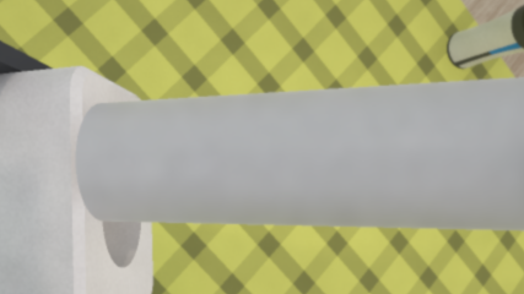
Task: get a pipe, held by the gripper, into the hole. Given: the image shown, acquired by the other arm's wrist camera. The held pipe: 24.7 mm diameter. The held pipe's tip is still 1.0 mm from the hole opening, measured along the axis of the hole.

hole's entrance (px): (123, 213)
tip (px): (105, 162)
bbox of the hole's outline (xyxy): [102, 160, 141, 267]
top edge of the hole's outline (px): (122, 160)
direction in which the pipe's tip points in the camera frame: [-0.94, 0.00, 0.33]
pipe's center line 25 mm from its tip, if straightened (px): (222, 157)
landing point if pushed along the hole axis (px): (101, 162)
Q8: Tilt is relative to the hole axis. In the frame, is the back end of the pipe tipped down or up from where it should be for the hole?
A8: down
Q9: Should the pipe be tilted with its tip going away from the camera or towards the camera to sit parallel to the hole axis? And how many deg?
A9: 4° towards
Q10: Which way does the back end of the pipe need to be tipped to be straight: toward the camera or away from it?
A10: The back end needs to be tipped away from the camera.
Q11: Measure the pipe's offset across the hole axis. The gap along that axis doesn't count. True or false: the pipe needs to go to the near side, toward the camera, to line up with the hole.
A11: False
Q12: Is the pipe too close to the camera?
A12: Yes.
